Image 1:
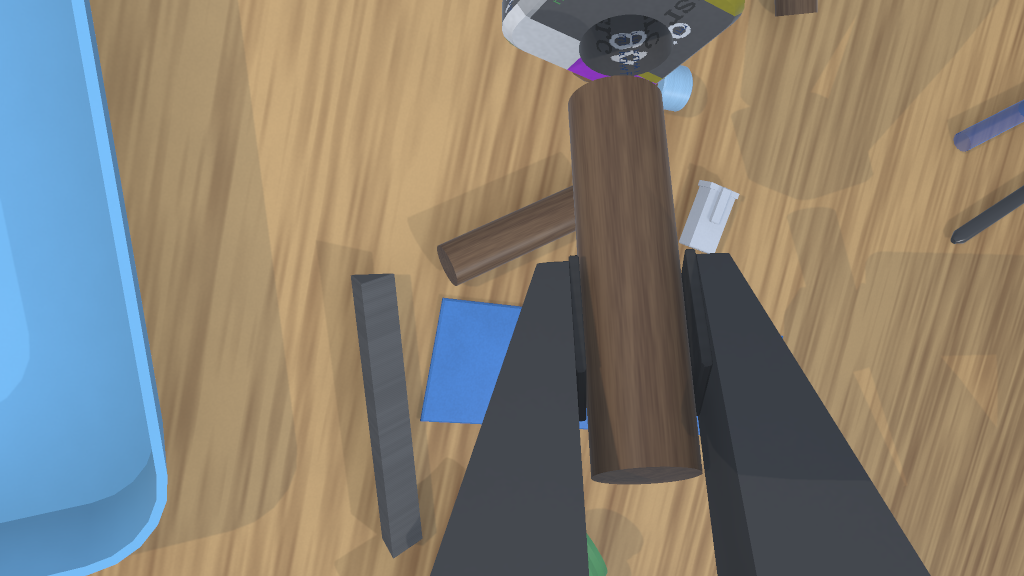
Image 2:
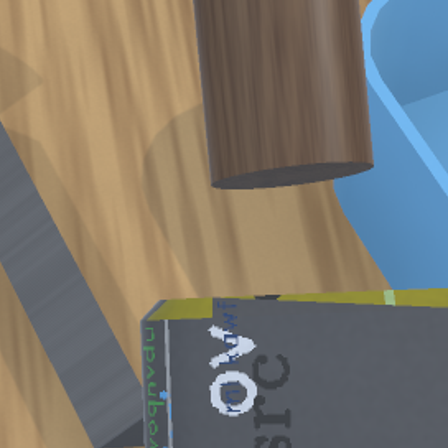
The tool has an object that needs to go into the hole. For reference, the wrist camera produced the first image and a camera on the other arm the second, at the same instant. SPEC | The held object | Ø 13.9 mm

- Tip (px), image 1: (614, 102)
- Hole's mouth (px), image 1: (625, 47)
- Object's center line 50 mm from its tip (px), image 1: (643, 439)
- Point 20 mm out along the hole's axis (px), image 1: (632, 158)
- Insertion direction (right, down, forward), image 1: [0.01, -0.91, 0.41]
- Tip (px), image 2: (291, 176)
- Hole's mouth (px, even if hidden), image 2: (276, 297)
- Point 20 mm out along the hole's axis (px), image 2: (269, 57)
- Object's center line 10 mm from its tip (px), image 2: (280, 57)
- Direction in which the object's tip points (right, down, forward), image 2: [0.10, 0.99, 0.07]
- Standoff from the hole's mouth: 10 mm
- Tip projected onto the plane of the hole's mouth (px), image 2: (295, 296)
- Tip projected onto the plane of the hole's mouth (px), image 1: (612, 47)
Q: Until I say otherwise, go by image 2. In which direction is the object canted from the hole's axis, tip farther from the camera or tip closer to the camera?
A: Closer
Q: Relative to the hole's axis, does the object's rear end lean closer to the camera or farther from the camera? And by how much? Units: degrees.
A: Farther, 2 deg
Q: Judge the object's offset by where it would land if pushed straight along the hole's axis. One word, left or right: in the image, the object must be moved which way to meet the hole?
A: left
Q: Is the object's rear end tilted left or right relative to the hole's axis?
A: Left
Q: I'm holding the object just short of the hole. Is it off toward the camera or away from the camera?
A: It's off away from the camera.
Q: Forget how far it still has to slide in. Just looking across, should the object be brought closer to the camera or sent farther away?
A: closer
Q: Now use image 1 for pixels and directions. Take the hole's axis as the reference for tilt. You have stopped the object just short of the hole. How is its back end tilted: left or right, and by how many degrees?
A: Right, 2°
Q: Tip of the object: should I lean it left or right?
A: Right.
